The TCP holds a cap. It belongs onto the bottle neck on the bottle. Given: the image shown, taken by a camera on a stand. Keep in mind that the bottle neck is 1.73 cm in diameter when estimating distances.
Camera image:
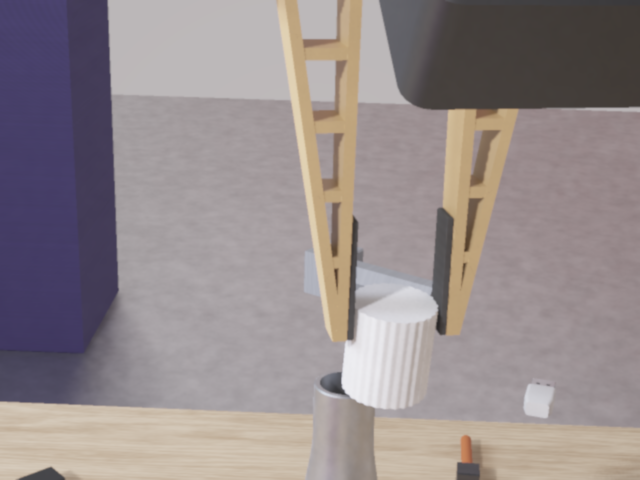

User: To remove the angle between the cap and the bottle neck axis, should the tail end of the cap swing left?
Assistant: Yes

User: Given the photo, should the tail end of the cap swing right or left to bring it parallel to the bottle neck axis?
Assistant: Left

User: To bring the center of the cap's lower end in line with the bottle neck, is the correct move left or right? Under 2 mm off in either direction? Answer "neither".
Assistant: Left

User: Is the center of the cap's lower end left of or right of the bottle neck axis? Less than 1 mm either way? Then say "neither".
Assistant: Right

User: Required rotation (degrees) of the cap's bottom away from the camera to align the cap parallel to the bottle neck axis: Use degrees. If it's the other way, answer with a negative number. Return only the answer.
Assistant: -4

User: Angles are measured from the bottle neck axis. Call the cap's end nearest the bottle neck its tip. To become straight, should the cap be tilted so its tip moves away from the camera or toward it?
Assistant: It should be tilted so its tip moves toward the camera.

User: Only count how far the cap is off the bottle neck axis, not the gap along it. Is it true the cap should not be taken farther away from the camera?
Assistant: No

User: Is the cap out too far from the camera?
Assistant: No
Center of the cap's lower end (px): [384, 386]
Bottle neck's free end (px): [345, 383]
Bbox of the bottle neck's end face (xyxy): [314, 369, 376, 397]
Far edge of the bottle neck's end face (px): [346, 369]
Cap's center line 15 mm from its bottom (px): [389, 338]
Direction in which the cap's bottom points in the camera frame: [-0.08, 0.91, 0.40]
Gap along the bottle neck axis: 1.2 mm
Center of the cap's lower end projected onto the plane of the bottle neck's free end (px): [383, 390]
